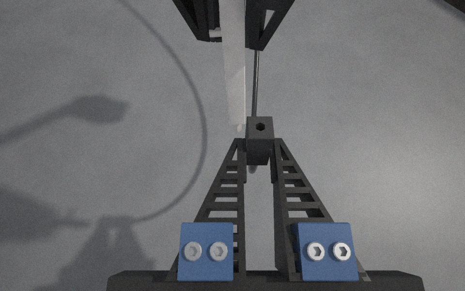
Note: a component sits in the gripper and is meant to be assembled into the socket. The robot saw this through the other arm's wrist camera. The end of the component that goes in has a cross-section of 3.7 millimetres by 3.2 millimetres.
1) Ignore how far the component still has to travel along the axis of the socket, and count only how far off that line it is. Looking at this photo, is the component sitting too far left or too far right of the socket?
It's sitting too far left.
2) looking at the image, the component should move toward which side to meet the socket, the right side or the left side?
the right side
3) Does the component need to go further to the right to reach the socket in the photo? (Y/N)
Y
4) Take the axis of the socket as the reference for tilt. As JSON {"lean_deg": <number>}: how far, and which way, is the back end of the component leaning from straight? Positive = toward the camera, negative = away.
{"lean_deg": -5.9}
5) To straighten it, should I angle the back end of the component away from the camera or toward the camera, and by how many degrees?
Toward the camera, 5.9 degrees
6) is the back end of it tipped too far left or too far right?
left
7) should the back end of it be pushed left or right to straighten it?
right
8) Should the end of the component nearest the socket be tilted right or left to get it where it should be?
left
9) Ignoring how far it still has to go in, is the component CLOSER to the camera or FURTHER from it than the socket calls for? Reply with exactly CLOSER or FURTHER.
CLOSER
